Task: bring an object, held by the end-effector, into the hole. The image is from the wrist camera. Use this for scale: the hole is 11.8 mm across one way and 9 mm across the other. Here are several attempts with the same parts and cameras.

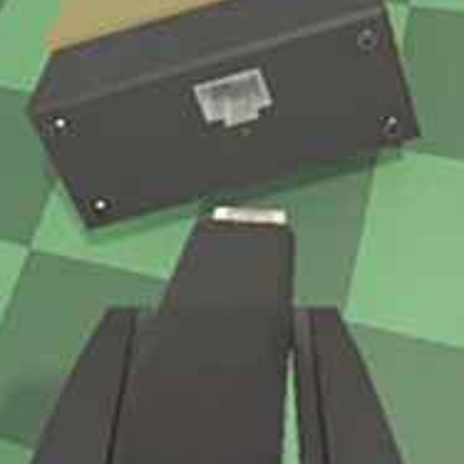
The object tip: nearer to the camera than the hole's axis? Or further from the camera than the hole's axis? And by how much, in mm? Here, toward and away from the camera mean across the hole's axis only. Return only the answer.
further, 10 mm
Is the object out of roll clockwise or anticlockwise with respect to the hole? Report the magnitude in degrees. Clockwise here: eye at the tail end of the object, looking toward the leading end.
clockwise, 20.0°
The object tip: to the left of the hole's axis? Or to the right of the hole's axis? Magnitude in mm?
right, 3 mm
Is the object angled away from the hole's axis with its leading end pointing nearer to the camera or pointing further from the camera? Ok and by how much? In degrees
further, 19.4°
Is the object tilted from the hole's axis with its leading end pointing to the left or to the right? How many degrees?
right, 5.2°

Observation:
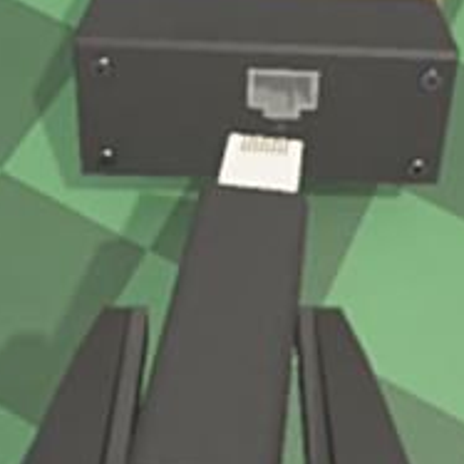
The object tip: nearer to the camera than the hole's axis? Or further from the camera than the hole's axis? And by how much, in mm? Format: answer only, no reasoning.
nearer, 3 mm
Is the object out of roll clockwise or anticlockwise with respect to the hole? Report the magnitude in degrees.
0.0°
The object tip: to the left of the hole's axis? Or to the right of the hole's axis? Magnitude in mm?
left, 3 mm
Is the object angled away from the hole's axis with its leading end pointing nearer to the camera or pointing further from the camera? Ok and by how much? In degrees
nearer, 5.0°
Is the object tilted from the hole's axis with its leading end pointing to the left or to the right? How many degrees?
right, 7.1°

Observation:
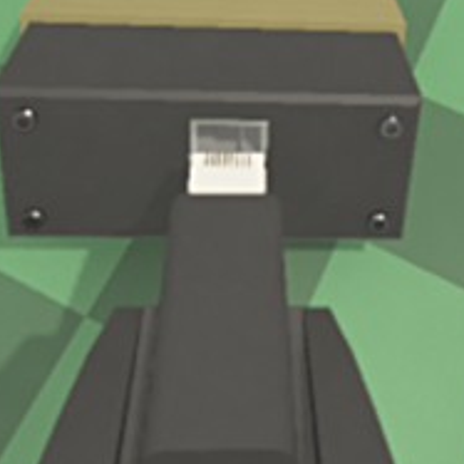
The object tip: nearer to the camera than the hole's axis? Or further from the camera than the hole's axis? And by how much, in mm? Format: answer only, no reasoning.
0 mm
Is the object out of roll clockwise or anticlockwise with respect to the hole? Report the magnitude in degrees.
0.0°
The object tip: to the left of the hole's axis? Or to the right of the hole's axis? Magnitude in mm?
0 mm
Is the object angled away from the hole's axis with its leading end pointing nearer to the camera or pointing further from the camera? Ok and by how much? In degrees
0.0°
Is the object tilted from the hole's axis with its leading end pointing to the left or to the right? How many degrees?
0.0°

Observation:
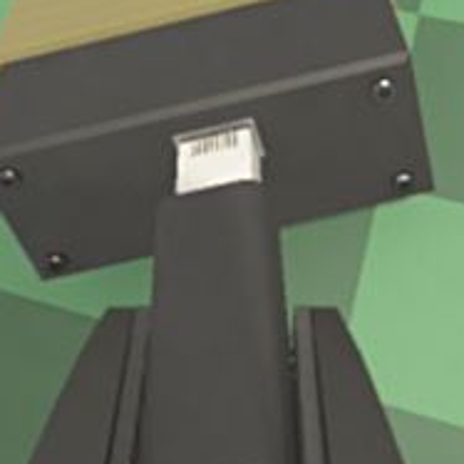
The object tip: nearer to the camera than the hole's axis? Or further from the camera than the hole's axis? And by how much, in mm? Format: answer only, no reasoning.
0 mm
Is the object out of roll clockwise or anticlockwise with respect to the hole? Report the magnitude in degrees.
0.0°
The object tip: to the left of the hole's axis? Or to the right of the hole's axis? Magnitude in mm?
0 mm
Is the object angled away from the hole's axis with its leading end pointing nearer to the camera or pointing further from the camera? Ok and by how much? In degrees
further, 0.1°
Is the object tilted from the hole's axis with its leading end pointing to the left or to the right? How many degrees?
right, 0.1°

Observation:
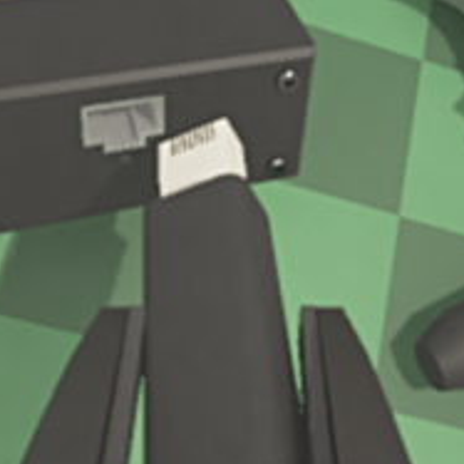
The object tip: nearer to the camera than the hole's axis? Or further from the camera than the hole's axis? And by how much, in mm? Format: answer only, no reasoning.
further, 2 mm
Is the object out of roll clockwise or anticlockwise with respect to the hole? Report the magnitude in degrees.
anticlockwise, 26.1°
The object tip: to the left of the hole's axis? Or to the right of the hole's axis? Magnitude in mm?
right, 11 mm
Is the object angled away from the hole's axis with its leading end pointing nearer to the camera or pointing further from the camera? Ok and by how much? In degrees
further, 2.6°
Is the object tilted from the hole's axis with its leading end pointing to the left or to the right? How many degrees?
right, 10.2°

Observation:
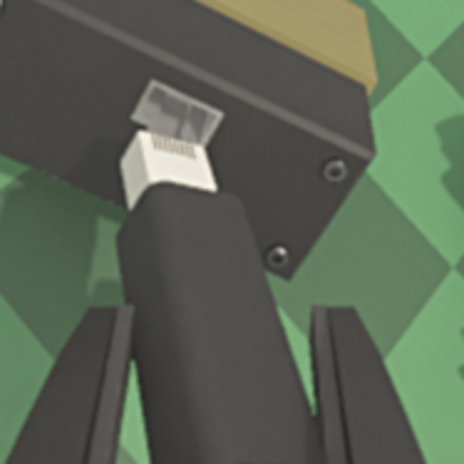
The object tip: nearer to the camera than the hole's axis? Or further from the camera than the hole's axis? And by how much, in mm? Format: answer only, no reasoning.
further, 3 mm
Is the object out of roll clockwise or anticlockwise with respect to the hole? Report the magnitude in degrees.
clockwise, 1.6°
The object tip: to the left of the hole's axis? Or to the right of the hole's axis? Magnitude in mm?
left, 1 mm
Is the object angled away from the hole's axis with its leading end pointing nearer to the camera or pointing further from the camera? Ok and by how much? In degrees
nearer, 4.2°
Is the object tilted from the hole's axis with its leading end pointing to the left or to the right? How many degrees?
left, 20.1°

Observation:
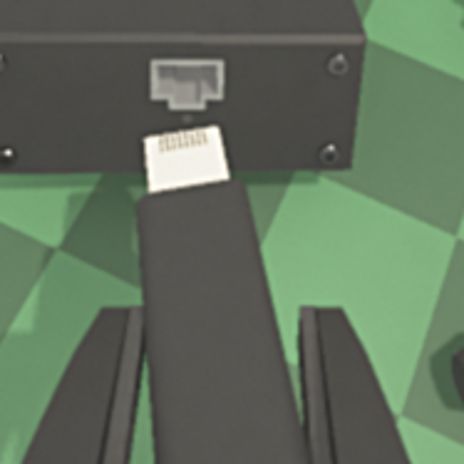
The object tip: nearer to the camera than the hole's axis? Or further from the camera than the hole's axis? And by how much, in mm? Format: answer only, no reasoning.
nearer, 2 mm
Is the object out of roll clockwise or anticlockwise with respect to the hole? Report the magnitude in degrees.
anticlockwise, 5.6°
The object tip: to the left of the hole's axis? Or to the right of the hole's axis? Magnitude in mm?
0 mm
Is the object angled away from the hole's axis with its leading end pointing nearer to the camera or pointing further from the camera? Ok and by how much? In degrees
nearer, 6.3°
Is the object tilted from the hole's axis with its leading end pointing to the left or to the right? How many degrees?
left, 7.5°

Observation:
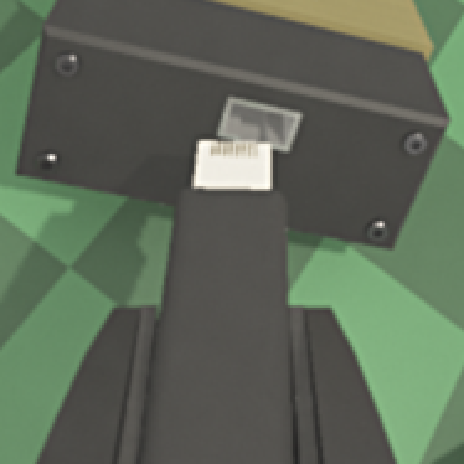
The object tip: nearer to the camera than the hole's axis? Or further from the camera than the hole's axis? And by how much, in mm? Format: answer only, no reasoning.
nearer, 1 mm
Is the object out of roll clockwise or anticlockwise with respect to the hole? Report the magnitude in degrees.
anticlockwise, 13.2°
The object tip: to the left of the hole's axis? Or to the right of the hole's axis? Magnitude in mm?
left, 4 mm
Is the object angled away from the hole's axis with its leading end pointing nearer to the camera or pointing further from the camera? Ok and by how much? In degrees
nearer, 3.3°
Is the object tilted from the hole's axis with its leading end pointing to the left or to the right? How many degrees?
right, 1.1°
